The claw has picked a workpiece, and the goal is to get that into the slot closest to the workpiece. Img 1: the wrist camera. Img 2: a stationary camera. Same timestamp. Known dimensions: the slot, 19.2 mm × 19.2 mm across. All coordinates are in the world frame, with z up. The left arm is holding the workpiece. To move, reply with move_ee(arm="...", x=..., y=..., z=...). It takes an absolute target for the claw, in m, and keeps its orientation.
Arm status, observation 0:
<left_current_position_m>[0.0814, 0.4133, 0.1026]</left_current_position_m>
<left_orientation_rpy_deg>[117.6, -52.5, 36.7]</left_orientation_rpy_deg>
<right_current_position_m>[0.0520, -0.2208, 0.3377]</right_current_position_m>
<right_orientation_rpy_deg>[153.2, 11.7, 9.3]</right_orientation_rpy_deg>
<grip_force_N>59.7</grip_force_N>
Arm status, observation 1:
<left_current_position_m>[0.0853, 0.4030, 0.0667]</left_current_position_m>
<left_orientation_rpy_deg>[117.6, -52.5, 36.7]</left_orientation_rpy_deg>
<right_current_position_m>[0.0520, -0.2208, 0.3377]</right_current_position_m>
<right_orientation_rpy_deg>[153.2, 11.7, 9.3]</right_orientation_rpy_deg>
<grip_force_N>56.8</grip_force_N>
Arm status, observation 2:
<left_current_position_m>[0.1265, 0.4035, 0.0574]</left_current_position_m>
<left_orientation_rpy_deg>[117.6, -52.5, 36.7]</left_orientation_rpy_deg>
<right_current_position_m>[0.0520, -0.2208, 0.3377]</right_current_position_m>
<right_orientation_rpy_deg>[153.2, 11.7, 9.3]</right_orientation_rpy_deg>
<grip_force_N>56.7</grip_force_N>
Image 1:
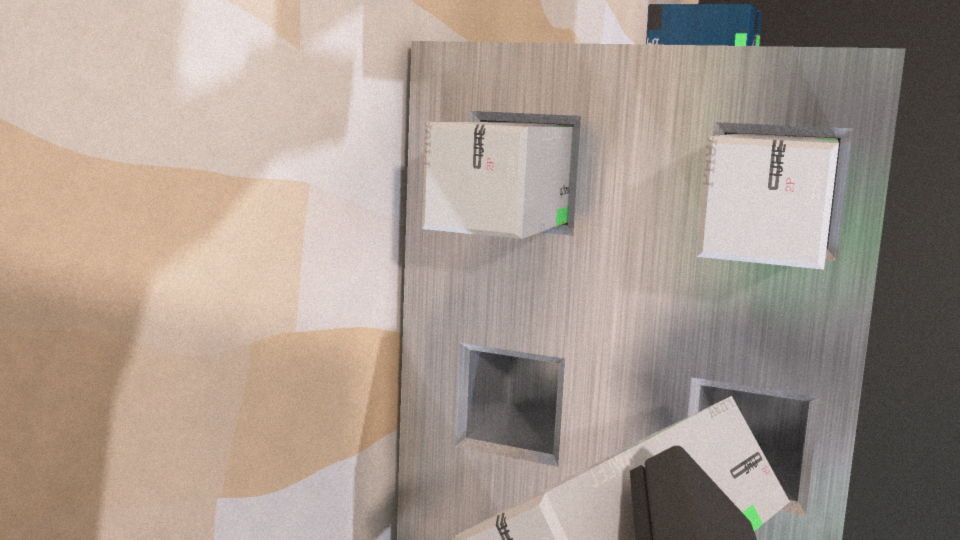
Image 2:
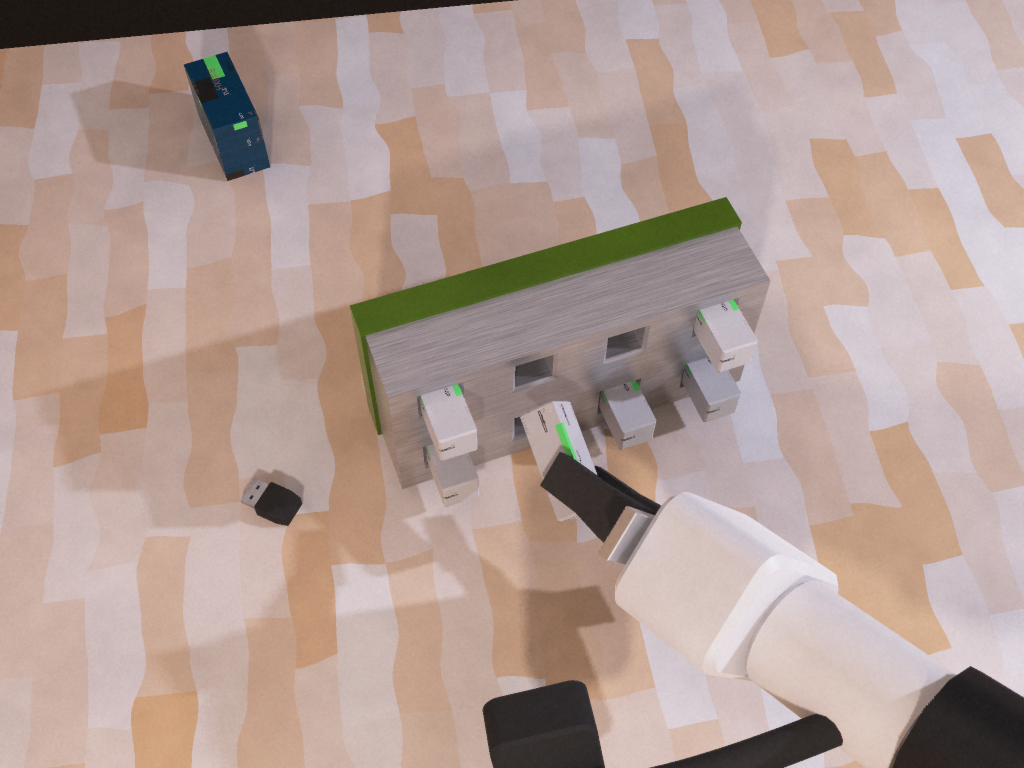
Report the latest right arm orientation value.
[153.2, 11.7, 9.3]

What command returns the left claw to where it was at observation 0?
move_ee(arm="left", x=0.0814, y=0.4133, z=0.1026)
